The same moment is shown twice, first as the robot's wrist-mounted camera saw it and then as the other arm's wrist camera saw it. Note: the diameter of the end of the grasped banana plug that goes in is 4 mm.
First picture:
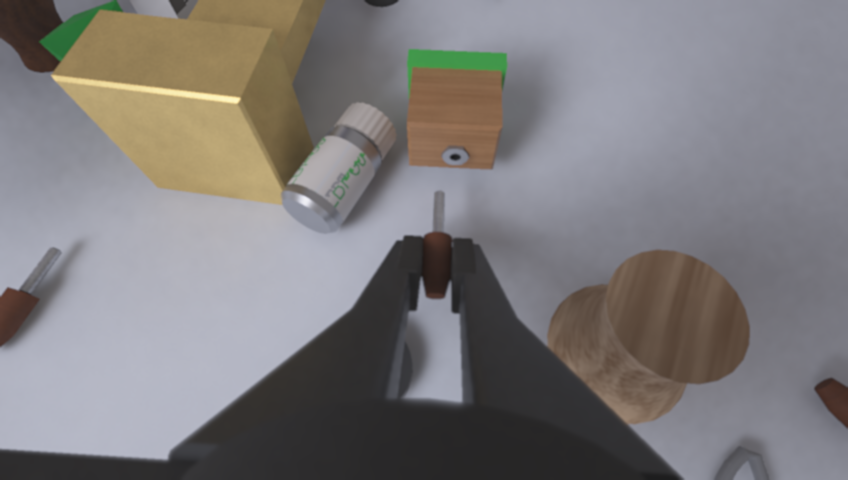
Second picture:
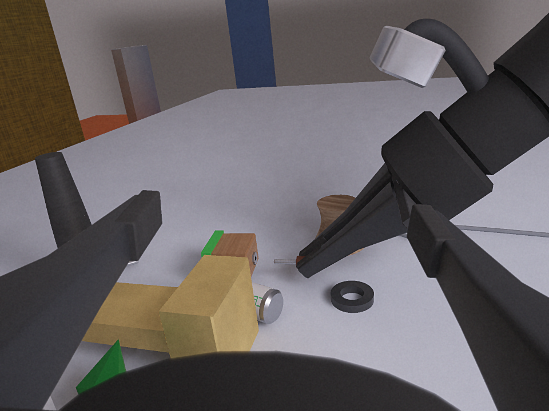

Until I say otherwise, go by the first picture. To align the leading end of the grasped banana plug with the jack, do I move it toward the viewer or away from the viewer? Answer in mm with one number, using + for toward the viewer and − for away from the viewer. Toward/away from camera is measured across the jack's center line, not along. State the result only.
-0.1
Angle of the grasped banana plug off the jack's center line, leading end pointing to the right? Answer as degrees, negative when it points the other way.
-1
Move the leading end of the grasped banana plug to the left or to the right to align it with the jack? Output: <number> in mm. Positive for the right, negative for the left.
5.1
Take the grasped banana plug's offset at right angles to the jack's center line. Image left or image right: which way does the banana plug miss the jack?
Image left
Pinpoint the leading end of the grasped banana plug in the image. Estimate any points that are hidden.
(439, 192)
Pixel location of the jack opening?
(455, 157)
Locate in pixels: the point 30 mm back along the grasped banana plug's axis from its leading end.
(436, 270)
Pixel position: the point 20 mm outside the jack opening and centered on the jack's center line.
(453, 202)
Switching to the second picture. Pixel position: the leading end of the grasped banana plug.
(274, 261)
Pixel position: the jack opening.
(255, 258)
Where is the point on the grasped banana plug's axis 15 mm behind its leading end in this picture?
(293, 262)
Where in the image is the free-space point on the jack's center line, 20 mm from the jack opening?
(280, 258)
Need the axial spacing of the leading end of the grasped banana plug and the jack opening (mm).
15.9 mm
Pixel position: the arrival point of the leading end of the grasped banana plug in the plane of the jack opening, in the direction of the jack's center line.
(254, 261)
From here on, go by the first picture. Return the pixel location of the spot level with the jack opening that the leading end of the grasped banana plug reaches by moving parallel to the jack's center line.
(441, 156)
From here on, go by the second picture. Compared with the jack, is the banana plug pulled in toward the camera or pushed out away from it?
Pulled in
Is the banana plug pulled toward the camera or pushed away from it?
pulled
